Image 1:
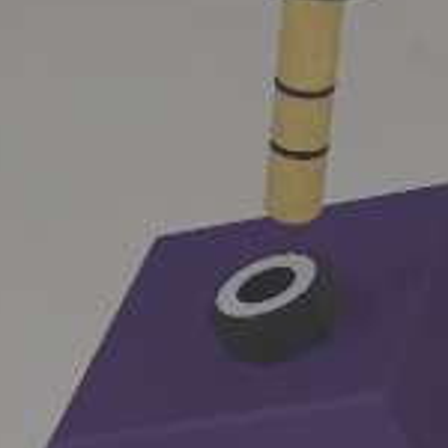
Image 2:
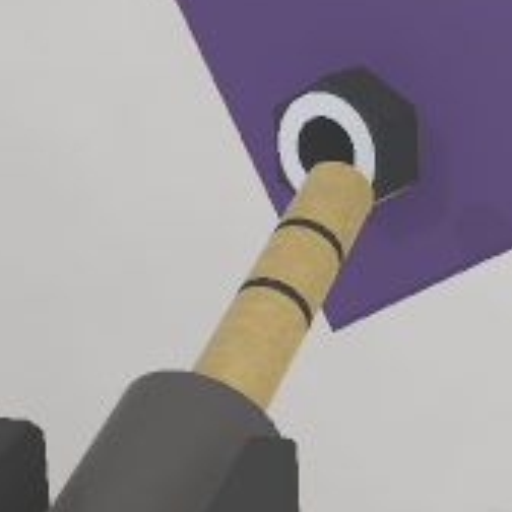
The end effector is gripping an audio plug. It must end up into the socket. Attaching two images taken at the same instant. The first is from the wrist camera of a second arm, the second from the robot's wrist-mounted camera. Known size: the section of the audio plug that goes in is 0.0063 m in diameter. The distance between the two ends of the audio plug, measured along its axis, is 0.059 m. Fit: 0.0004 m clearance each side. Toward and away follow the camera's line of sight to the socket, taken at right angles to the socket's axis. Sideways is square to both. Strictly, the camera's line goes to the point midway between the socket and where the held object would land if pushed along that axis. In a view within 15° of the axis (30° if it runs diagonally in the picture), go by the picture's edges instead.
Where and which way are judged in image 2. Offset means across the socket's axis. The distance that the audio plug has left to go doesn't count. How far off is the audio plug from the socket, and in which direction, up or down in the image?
3.3 mm down

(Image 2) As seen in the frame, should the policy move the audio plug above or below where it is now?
Above

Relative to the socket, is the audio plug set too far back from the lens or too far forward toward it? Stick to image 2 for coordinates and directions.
Too far forward toward the lens, 5.3 mm.

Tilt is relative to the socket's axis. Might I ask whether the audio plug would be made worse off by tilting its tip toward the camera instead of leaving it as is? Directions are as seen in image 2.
No

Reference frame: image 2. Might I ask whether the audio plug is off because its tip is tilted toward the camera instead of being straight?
No

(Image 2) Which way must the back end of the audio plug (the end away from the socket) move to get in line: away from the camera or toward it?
Away from the camera

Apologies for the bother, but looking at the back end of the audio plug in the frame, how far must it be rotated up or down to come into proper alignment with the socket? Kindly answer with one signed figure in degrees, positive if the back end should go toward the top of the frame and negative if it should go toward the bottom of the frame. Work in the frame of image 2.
+25°
